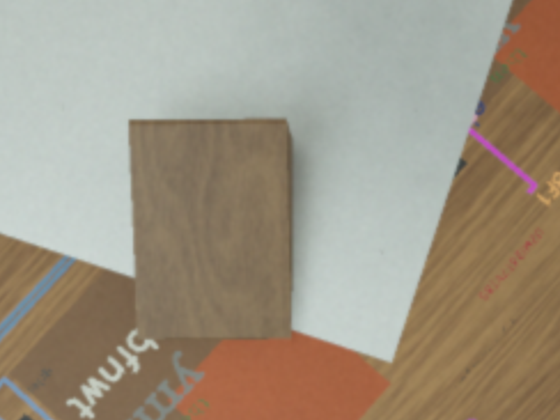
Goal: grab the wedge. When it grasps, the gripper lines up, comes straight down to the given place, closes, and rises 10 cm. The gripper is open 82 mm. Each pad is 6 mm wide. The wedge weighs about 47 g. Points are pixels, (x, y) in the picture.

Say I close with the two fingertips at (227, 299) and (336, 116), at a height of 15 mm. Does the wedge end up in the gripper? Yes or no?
No
